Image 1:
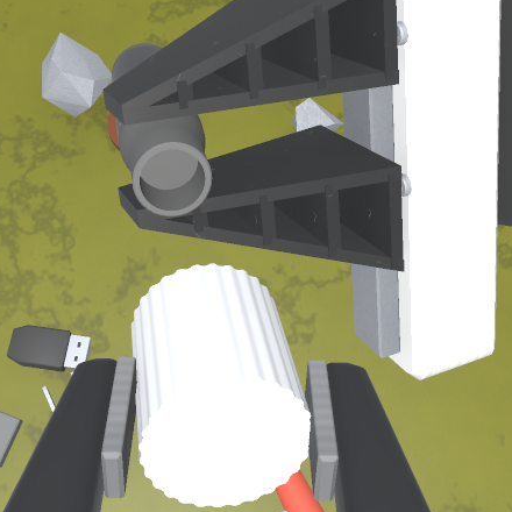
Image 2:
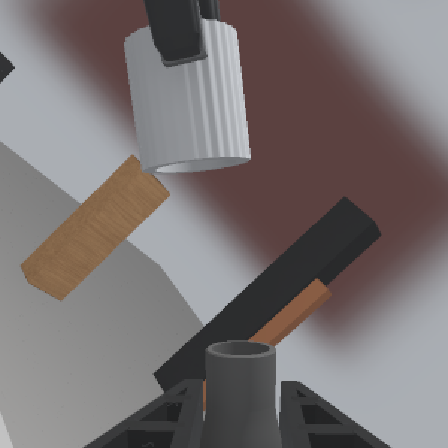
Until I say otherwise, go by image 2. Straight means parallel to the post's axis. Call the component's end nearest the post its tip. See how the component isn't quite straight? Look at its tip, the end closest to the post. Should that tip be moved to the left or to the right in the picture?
Left

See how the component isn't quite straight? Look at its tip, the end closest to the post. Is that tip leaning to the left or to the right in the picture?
Right

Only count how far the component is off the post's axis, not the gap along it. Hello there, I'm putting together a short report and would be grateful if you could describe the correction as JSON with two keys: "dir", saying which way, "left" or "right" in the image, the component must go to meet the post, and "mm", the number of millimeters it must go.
{"dir": "right", "mm": 8.8}

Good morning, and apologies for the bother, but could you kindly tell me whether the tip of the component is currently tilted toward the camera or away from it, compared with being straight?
Toward
